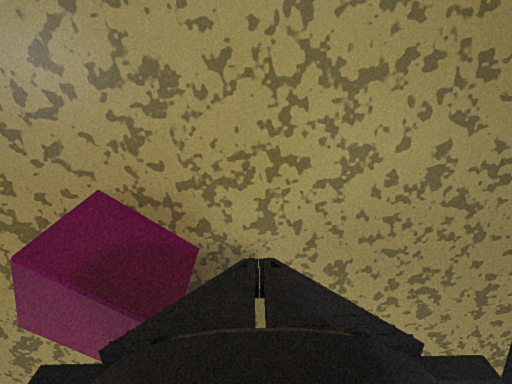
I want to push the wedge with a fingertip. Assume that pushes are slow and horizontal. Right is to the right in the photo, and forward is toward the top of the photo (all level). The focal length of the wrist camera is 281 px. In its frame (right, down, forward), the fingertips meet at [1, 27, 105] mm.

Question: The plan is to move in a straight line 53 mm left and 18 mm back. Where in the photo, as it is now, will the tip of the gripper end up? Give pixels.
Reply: [124, 300]

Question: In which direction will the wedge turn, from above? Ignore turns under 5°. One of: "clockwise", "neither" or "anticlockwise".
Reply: neither
